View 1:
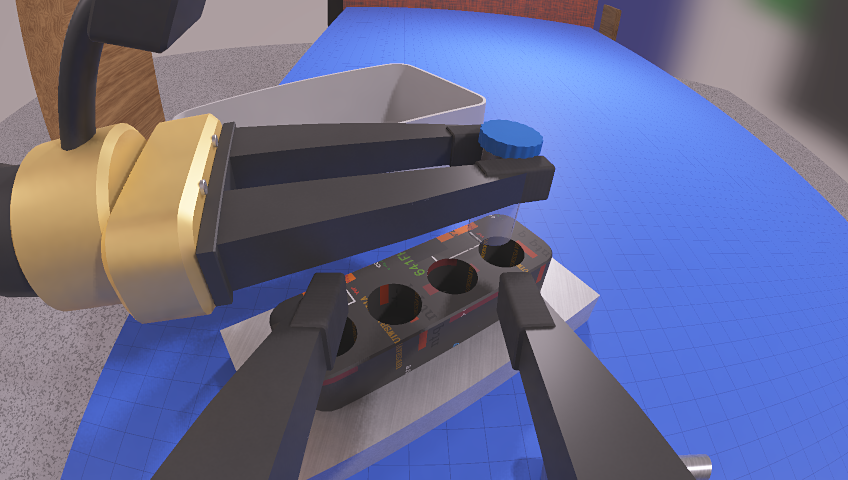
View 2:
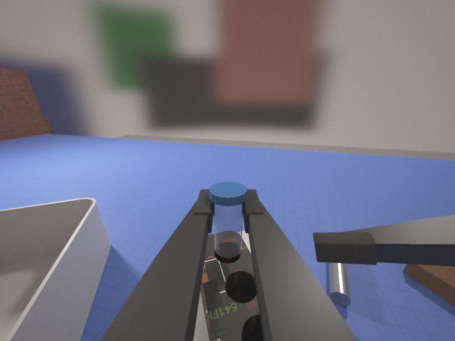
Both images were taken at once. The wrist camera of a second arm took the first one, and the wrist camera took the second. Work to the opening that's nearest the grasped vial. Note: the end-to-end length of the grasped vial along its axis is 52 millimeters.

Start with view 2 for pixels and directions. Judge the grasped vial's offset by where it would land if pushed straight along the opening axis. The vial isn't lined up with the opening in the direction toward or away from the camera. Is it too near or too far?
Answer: Too near

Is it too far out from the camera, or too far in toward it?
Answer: Too far in toward the camera, 9.5 mm.

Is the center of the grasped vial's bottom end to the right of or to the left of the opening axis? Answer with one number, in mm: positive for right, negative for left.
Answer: 0.4

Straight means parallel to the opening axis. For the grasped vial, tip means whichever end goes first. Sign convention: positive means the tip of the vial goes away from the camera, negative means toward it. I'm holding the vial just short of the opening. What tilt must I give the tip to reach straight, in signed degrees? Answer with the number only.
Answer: 2

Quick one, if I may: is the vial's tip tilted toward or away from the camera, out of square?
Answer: Toward
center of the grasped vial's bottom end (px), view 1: [489, 233]
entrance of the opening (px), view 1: [501, 251]
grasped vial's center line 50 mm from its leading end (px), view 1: [511, 135]
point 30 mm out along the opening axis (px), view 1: [512, 201]
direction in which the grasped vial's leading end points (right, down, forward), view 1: [-0.09, 0.78, 0.61]
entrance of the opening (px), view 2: [227, 251]
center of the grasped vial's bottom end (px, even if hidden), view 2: [228, 248]
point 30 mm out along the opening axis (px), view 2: [227, 223]
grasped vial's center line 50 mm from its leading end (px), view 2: [228, 190]
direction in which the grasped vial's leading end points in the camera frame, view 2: [0.00, 0.94, 0.35]
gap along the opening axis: 13.8 mm
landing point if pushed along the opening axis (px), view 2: [228, 261]
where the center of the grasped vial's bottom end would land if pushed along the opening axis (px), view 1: [484, 255]
